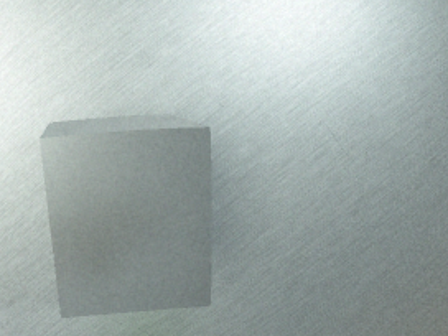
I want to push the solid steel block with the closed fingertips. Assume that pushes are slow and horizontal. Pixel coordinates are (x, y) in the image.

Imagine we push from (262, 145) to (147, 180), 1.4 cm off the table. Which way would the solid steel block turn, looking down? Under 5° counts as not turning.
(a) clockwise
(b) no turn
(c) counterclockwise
b

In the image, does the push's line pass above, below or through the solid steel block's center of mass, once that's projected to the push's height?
Through it
